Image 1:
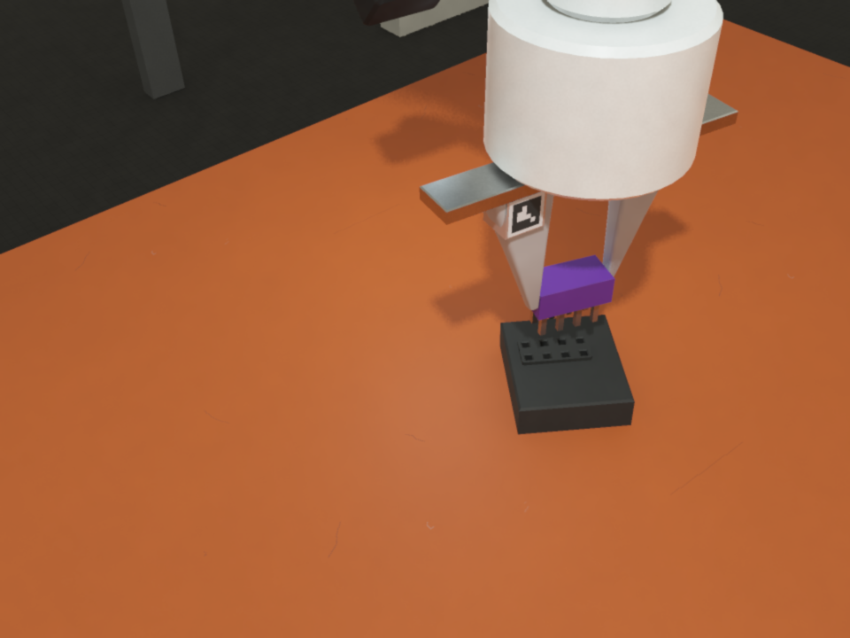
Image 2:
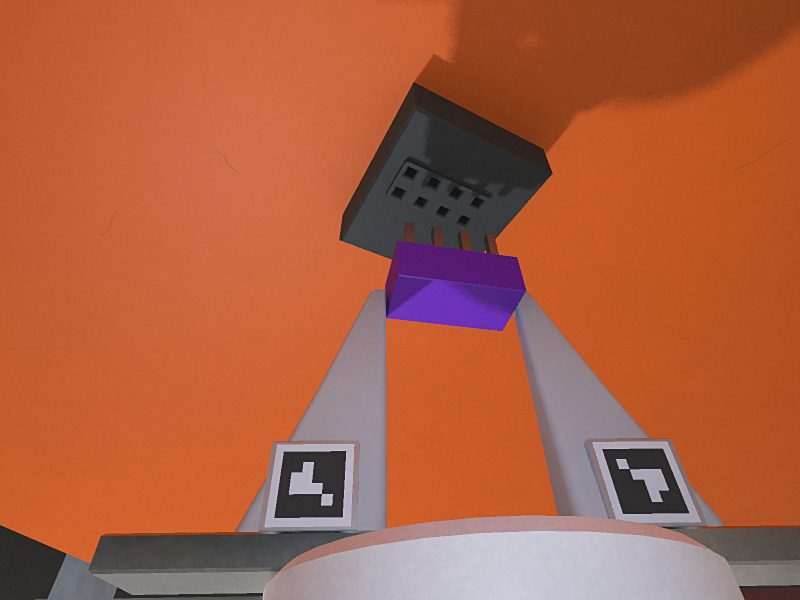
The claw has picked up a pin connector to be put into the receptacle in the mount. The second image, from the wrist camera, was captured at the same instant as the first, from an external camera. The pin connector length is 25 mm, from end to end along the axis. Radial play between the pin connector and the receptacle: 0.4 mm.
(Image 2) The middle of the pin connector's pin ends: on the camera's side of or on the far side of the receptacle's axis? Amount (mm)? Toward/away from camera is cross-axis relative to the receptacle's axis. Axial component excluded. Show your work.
Image 2: leading end at (445, 241), receptacle at (438, 198)
Image 1: leading end at (563, 320), receptacle at (554, 348)
Let g be the gap along the axis, d the offset away from image 2's camera, and s the offset to the right in image 2
s ≈ 0.9 mm
In image 2 it looks 12.8 mm out along the axis: 0.6 g + 0.8 d = 12.8
In image 1 it looks 12.0 mm out along the axis: 0.73 g - 0.45 d + 0.51 s = 12.0
Solving: g = 17.6 mm, d = 2.8 mm
Answer: far side, 2.8 mm

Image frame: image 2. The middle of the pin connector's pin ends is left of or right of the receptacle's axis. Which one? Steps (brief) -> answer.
Leading end at (445, 241), receptacle at (438, 198)
Gap along the axis ≈ 17.5 mm
Pushed straight in, it lands at (442, 205)
Its miss has a component of 3.0 px right
Scale that way ≈ 3.18 px/mm
Offset = 3.0 / 3.18 = 0.9 mm
Answer: right

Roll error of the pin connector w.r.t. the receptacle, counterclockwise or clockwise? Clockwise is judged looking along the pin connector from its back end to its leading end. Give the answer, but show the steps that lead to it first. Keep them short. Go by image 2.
Across its leading end, its midline runs from (401, 235) to (488, 247)
Matched to the receptacle, that would run from (405, 226) to (482, 256)
So it's rolled about 15° counterclockwise
Answer: counterclockwise

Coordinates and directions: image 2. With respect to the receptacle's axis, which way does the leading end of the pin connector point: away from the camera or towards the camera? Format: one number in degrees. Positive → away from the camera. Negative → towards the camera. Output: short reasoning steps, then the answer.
If it were straight, the pin connector would be seen about 42° from end-on
It's seen about 42° from end-on
Its back end leans 42 - 42 = 0°
Answer: 0

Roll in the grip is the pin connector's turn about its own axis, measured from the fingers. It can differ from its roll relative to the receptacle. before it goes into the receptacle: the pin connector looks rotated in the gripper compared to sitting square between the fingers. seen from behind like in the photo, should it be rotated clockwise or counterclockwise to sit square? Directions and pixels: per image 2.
counterclockwise
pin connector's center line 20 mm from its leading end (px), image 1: (567, 283)
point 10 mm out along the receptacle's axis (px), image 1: (555, 331)
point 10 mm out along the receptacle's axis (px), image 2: (440, 218)
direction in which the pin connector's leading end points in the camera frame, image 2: [-0.02, -0.74, 0.67]
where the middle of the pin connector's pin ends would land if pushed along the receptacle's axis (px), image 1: (560, 350)

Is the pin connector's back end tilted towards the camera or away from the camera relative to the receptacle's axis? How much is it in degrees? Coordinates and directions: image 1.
away, 1 degree

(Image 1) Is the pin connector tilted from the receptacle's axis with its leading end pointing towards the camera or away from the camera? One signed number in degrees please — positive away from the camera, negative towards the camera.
-1

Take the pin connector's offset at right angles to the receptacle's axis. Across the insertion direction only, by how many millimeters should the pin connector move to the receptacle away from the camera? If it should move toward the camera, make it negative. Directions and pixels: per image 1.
+1.2 mm
